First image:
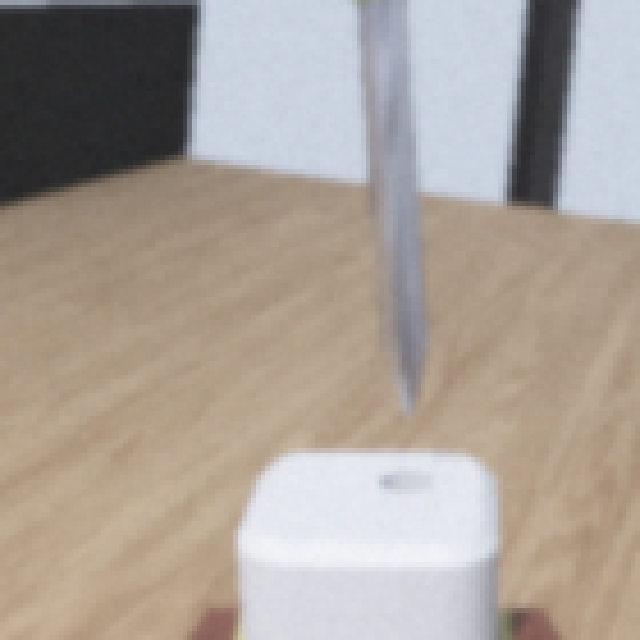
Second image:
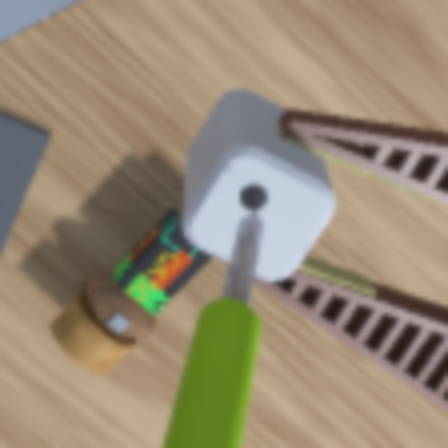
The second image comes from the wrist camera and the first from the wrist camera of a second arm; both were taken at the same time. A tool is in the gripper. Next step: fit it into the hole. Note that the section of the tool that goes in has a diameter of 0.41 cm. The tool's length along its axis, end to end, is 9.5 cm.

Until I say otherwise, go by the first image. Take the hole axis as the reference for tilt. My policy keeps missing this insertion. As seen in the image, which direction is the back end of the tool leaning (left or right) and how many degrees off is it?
Left, 3 degrees
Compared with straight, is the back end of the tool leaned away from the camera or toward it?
Away from the camera
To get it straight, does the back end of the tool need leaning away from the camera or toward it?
Toward the camera
